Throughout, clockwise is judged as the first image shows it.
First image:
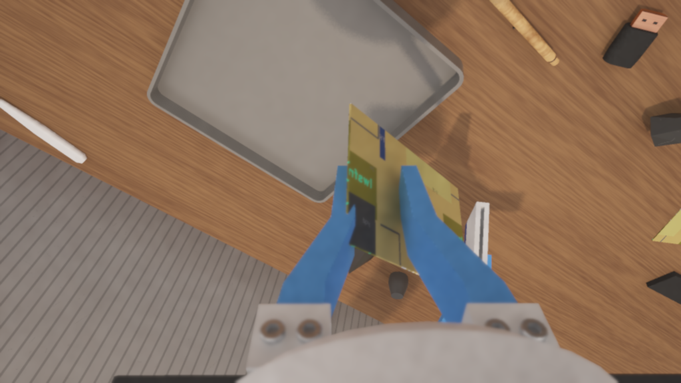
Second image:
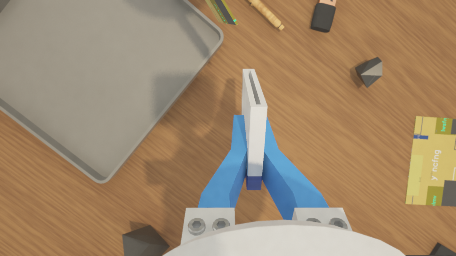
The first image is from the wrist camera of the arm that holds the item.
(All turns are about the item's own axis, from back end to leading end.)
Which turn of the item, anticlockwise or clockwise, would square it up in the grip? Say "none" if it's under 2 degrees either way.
Anticlockwise

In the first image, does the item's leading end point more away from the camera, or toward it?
Away
